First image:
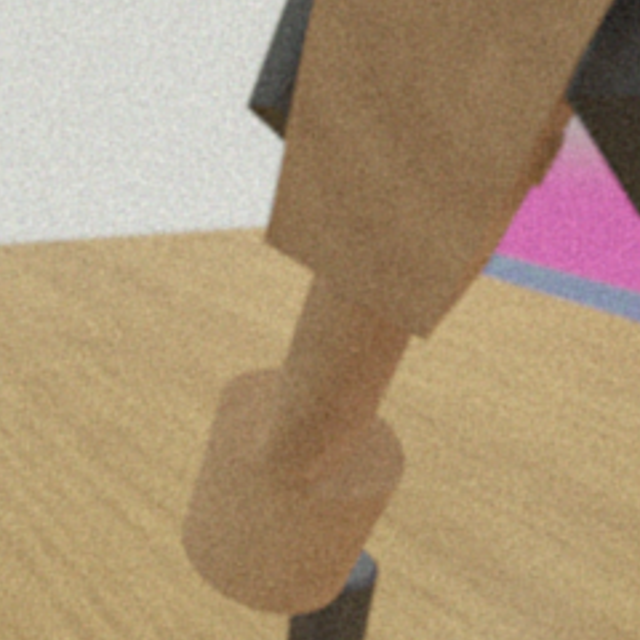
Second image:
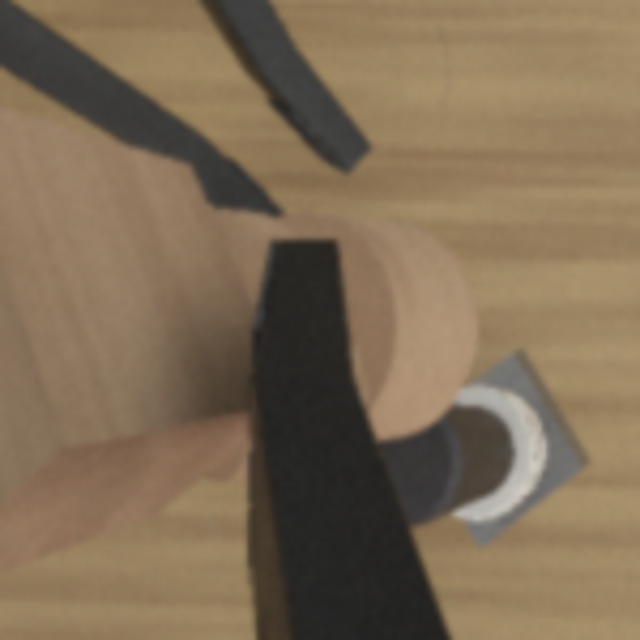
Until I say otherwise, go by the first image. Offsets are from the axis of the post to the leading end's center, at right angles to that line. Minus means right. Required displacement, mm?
-10.8 mm

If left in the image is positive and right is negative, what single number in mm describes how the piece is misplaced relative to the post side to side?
+10.8 mm

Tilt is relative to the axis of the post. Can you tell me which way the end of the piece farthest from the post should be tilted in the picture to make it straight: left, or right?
Left

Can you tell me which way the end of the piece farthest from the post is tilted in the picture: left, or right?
Right

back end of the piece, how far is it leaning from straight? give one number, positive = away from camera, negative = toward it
-10°

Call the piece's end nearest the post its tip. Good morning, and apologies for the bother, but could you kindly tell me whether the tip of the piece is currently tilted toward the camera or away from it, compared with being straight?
Away

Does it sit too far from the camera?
No.

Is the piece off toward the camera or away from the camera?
toward the camera
